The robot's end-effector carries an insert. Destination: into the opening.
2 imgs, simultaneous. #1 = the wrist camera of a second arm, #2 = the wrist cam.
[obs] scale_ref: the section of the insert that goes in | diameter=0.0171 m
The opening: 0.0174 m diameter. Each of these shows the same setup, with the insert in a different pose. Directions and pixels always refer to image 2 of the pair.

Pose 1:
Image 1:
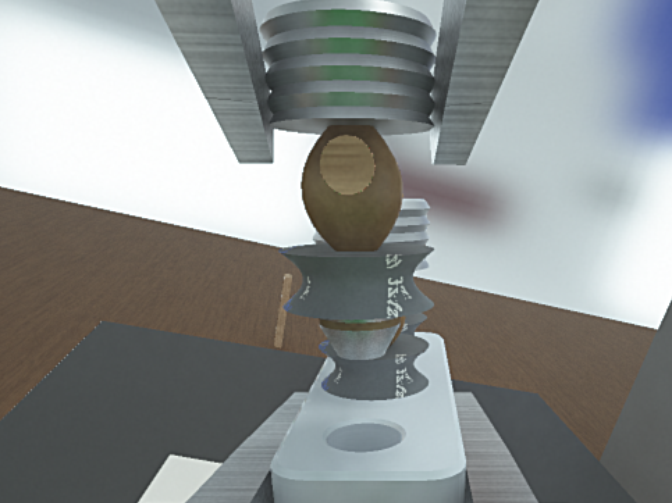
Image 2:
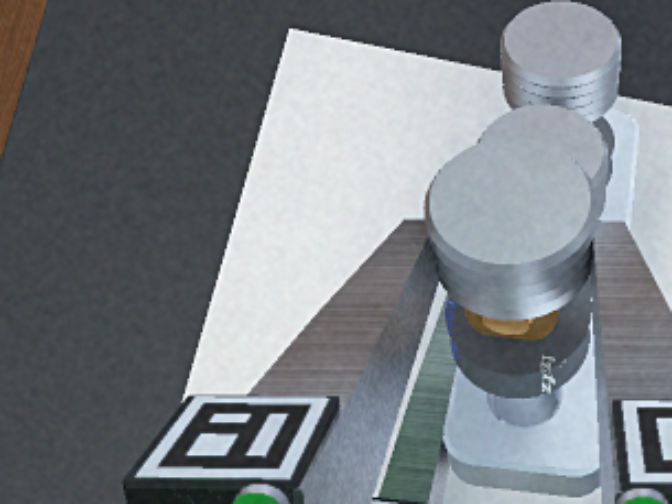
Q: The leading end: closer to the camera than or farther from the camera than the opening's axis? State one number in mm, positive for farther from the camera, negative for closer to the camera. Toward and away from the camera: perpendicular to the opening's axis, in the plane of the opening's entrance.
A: 0.0
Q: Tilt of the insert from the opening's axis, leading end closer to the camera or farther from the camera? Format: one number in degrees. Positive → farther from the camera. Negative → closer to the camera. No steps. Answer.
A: 0.0
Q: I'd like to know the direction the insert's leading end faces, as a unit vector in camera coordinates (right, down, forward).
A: [0.00, 0.57, 0.82]

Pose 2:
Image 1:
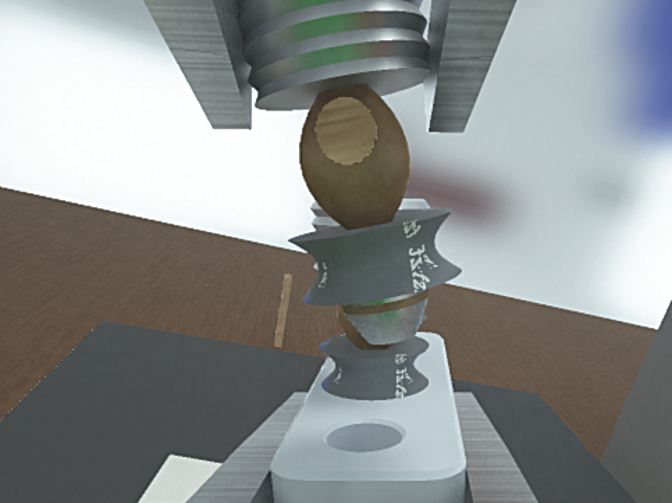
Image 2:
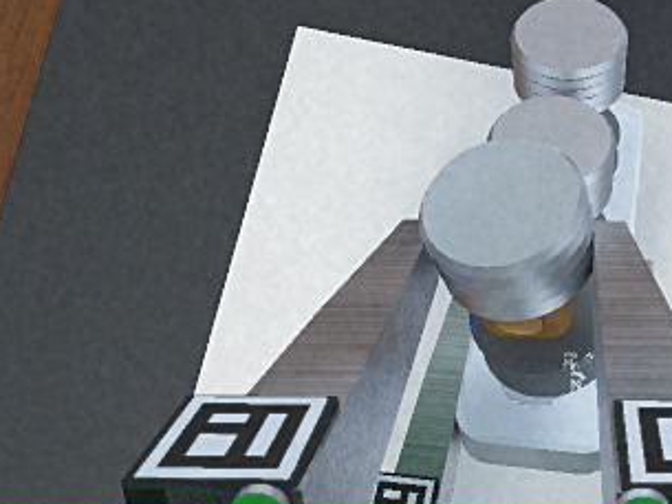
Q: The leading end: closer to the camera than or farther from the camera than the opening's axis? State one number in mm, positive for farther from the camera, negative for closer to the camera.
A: -7.8
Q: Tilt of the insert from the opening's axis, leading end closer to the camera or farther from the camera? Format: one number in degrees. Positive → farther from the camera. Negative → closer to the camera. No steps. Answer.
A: 0.1
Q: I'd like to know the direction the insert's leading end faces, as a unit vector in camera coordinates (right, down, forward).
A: [0.17, 0.55, 0.82]

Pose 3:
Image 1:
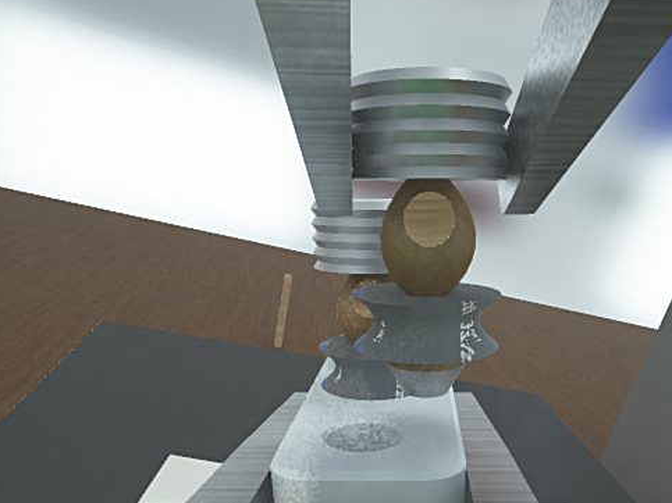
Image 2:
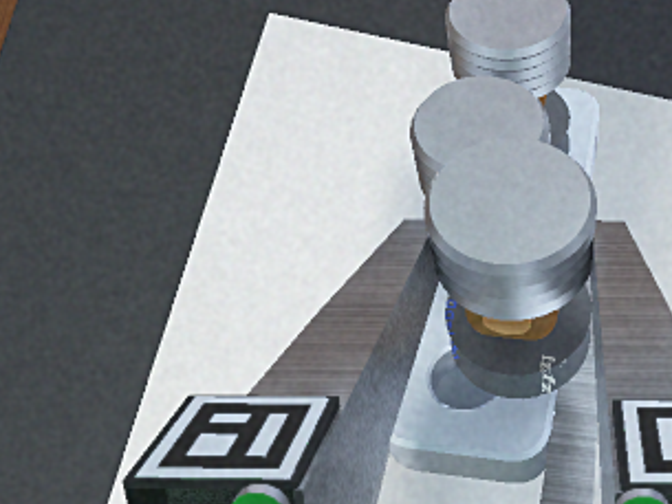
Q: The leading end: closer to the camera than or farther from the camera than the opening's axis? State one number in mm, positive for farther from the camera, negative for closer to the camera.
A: -2.8
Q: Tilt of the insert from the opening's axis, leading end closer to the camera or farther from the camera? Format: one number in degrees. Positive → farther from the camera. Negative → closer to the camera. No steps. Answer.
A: 0.0
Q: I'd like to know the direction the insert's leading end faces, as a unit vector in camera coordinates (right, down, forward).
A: [0.00, 0.57, 0.82]

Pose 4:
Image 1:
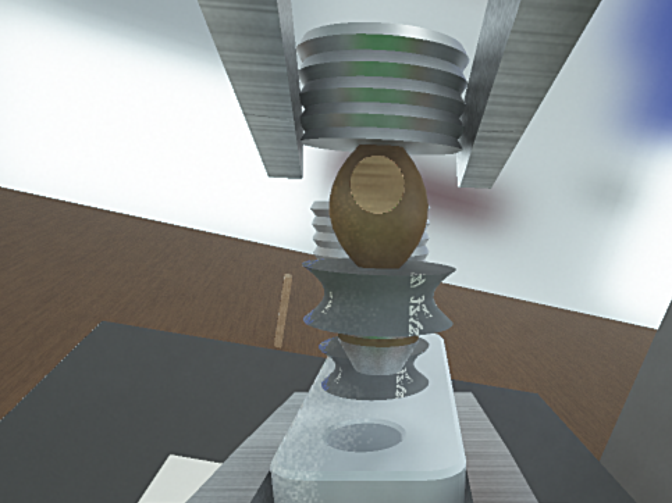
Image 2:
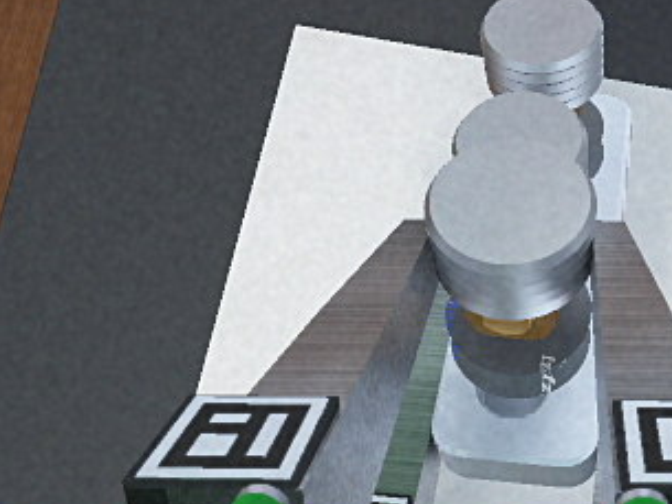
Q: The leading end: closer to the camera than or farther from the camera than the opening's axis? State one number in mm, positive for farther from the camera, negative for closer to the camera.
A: -1.5
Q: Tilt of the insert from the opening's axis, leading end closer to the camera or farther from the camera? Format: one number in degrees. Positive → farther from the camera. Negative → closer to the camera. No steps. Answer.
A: -0.1
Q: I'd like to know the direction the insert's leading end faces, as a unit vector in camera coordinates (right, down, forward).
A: [0.00, 0.57, 0.82]

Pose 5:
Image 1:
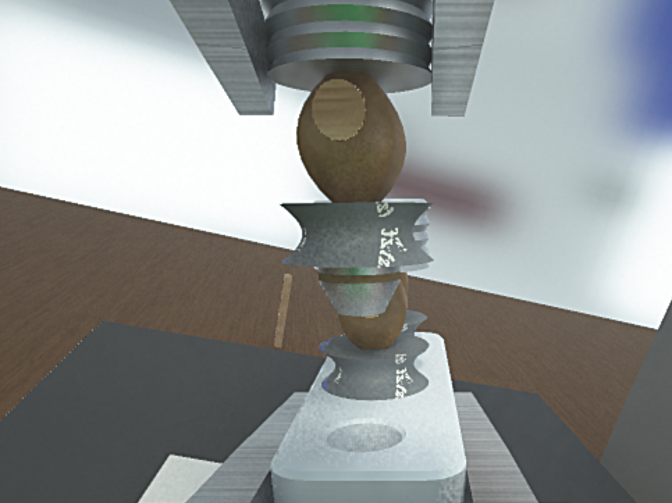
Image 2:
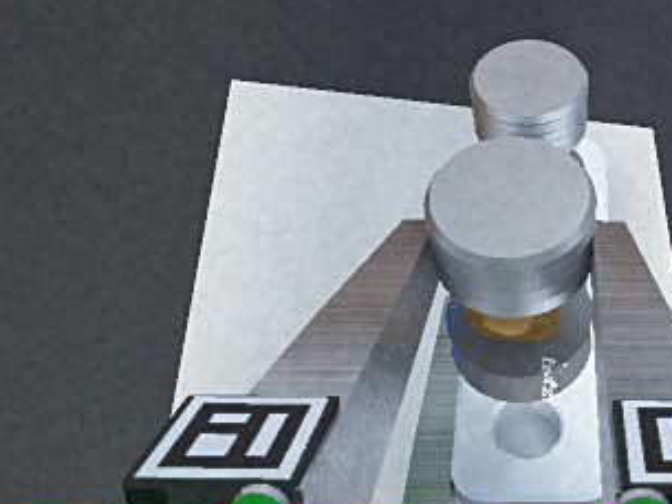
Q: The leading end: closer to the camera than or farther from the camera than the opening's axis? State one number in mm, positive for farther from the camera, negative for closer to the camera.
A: 2.5
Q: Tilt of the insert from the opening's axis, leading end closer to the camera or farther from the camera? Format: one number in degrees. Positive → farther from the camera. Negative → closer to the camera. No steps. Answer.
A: -1.4
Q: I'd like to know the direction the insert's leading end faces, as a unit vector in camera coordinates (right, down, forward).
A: [0.01, 0.60, 0.80]
